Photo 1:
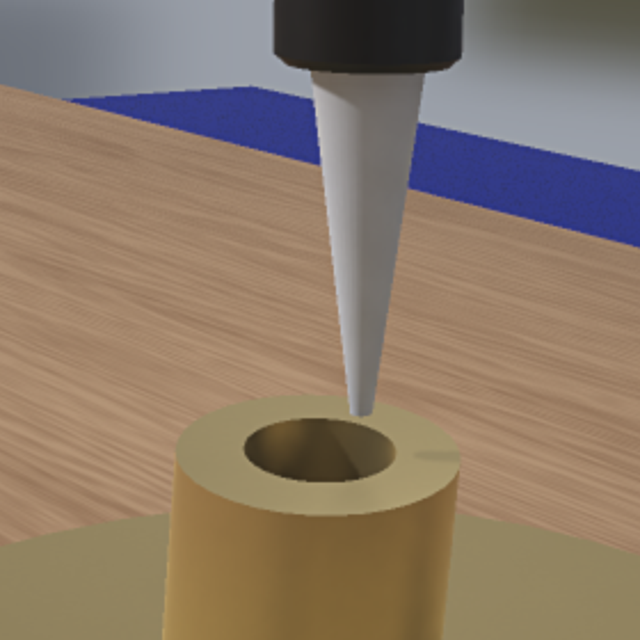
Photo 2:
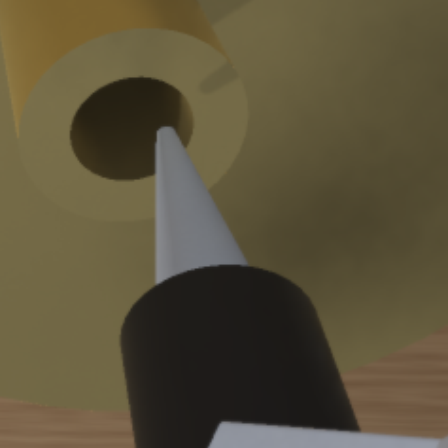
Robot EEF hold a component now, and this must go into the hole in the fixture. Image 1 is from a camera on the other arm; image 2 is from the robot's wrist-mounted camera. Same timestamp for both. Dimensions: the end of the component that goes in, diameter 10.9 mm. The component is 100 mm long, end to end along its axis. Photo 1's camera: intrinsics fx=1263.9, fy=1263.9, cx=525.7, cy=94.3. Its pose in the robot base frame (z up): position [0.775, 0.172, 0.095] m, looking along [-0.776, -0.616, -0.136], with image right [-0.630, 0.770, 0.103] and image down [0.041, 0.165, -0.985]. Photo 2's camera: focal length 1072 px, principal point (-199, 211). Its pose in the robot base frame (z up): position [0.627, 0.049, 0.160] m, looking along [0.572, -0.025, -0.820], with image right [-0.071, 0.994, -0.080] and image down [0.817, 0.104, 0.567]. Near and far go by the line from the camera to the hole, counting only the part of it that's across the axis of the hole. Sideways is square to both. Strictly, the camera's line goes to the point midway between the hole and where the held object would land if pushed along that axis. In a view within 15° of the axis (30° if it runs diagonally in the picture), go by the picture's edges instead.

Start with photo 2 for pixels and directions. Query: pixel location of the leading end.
(166, 134)

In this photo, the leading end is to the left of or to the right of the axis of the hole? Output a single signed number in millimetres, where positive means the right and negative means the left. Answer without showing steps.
3.6

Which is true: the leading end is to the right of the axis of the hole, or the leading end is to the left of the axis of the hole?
right

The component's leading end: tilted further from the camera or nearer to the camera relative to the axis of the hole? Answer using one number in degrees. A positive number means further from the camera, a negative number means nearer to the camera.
-0.6

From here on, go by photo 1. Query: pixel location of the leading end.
(361, 412)

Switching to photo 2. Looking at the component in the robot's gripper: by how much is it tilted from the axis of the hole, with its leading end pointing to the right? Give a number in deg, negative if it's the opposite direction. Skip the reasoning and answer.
3.7

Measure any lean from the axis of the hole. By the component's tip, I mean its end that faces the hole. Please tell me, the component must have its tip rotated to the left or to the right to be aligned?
To the left.

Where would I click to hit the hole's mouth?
(131, 130)

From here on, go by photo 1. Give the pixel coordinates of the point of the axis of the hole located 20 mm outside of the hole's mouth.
(337, 252)

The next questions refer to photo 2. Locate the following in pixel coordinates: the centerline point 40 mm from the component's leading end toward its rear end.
(226, 372)

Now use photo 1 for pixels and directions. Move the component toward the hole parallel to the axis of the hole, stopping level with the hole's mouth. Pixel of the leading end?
(357, 452)

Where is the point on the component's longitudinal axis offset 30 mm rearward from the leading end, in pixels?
(367, 110)

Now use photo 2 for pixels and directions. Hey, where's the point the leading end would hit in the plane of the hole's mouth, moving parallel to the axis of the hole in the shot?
(159, 116)

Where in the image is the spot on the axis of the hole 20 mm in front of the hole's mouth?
(162, 223)

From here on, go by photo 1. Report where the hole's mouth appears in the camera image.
(320, 448)

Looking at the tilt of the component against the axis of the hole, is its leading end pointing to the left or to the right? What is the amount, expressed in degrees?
right, 3.8 degrees

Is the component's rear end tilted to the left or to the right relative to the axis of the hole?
left

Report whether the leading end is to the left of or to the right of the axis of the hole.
right

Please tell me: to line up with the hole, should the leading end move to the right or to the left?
left
